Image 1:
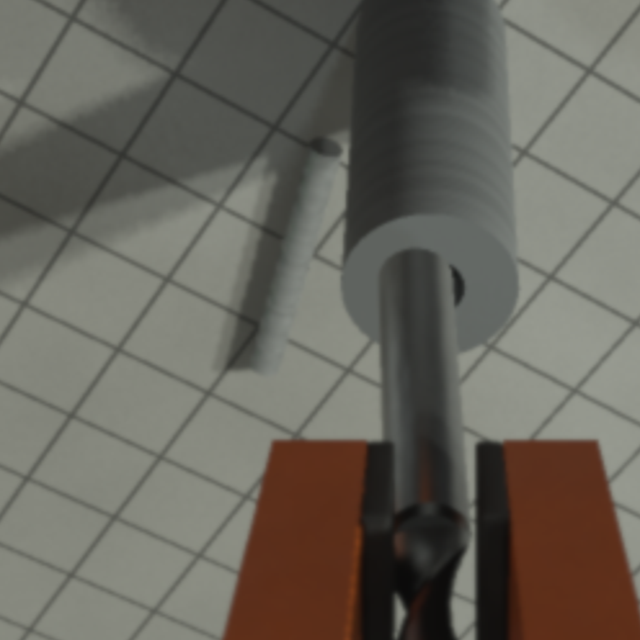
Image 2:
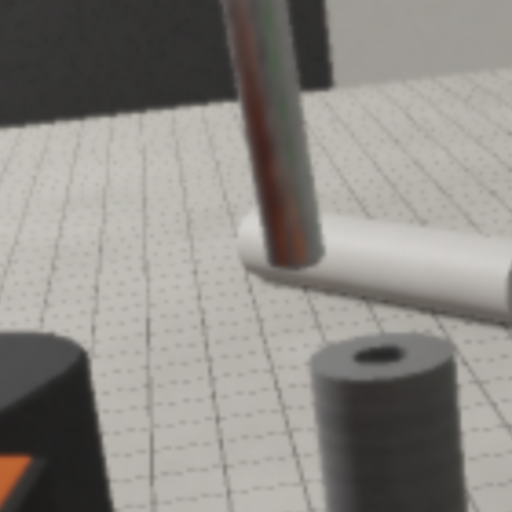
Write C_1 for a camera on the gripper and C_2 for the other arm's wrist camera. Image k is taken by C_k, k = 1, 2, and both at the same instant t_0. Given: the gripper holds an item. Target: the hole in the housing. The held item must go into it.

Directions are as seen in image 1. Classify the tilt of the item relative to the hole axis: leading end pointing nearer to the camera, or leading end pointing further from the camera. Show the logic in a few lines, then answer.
If it were straight, the item would be seen about 36° from end-on
It's seen about 34° from end-on
Its back end leans 36 - 34 = 2° nearer to the camera, so its leading end points further from the camera
=> further

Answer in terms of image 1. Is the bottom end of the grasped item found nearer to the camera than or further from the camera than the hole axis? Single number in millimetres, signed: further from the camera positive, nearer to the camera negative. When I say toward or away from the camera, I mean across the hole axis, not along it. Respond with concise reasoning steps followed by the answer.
Image 1: leading end at (414, 275), hole at (430, 288)
Image 2: leading end at (297, 264), hole at (381, 355)
Let g be the gap along the axis, d the offset away from image 1's camera, and s the offset to the right in image 1
s ≈ -1.5 mm
In image 1 it looks -1.2 mm out along the axis: 0.59 g + 0.81 d = -1.2
In image 2 it looks 11.5 mm out along the axis: 0.95 g + 0.19 d + 0.24 s = 11.5
Solving: g = 15.0 mm, d = -12.4 mm
=> -12.4

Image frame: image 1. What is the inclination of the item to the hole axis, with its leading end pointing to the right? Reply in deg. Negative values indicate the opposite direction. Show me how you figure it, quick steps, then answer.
Leading end at (414, 275)
30 mm back along its center line: (425, 479)
If it were straight, that would be at (412, 487)
The difference has a component of 13.0 px to the right
At about 12.1 px/mm, that's 13.0 / 12.1 = 1.1 mm
Its back end leans asin(1.1 / 30) = 2° that way, so its leading end points to the left
=> -2
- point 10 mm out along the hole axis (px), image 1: (429, 347)
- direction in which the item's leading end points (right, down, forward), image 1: [-0.04, -0.62, 0.79]
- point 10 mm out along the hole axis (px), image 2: (373, 278)
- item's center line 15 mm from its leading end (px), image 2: (276, 136)
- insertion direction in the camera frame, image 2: [0.10, 0.93, 0.36]
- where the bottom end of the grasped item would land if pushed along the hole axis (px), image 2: (311, 385)
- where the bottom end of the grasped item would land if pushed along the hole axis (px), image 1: (416, 186)

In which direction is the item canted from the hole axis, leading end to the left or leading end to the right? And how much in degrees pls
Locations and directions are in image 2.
3 degrees right

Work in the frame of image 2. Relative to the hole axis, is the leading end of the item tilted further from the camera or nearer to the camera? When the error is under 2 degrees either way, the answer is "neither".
neither
